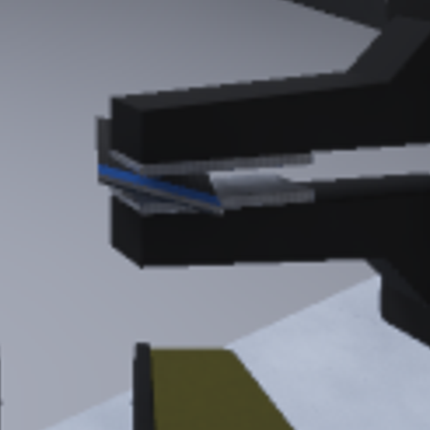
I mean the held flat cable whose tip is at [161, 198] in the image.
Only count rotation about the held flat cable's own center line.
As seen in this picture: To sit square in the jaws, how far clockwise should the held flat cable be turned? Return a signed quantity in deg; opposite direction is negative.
-15.9
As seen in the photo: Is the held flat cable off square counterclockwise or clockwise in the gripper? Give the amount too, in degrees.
clockwise, 15.9°
